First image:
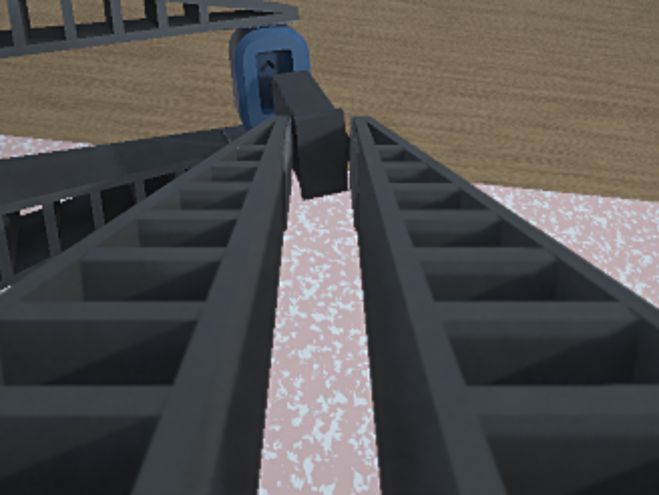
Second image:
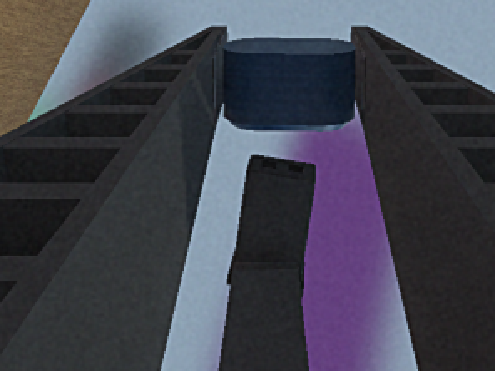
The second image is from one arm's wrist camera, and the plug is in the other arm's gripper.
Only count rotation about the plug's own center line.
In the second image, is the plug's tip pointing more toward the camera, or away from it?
toward
